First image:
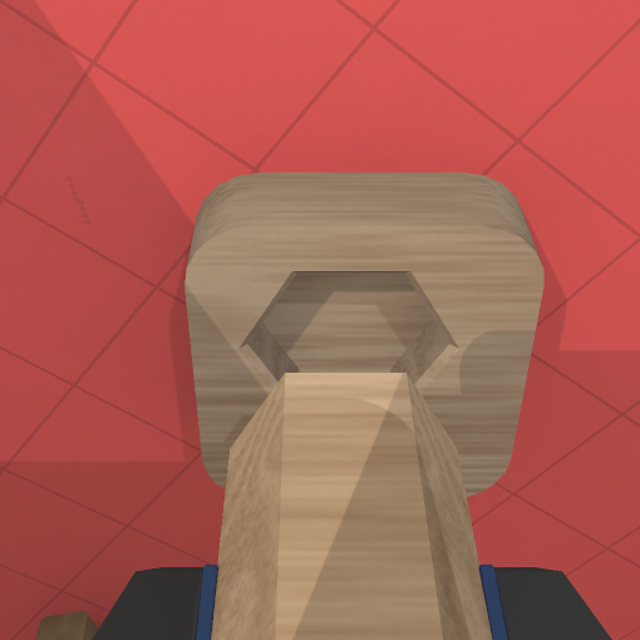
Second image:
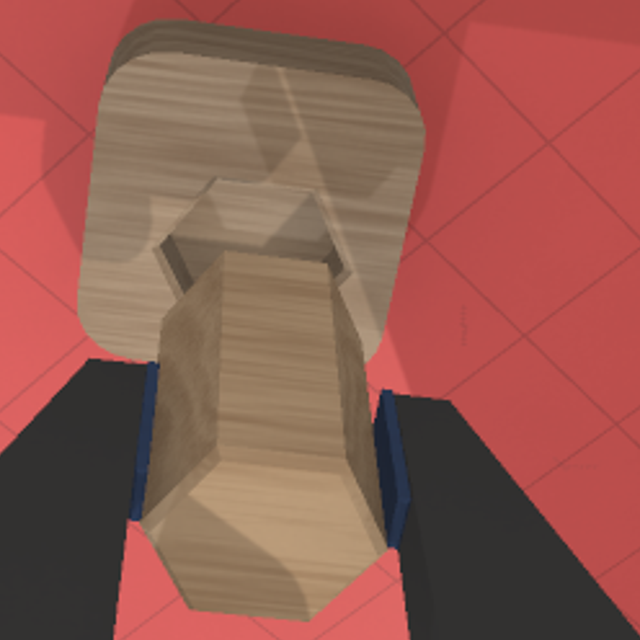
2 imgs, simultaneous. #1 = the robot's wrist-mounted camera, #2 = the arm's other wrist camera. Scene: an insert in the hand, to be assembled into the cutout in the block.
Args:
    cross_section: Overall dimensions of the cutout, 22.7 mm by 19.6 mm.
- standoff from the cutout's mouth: 14.0 mm
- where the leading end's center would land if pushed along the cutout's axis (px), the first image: [339, 350]
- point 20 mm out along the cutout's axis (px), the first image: [356, 488]
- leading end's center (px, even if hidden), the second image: [262, 325]
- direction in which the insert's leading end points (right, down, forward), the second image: [-0.02, -0.43, 0.90]
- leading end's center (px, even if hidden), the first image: [343, 442]
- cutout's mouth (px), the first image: [348, 348]
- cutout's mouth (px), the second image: [252, 260]
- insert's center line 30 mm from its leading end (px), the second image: [264, 525]

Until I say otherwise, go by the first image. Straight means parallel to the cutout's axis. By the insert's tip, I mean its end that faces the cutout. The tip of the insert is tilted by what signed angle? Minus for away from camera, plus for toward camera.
-2°
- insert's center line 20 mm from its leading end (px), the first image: [350, 618]
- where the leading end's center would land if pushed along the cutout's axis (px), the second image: [261, 260]

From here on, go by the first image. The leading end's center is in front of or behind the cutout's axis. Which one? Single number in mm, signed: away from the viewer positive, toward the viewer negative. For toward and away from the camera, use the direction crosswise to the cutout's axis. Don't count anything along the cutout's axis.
0.1

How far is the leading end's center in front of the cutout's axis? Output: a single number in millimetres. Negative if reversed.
-0.1
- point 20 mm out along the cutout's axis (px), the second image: [253, 357]
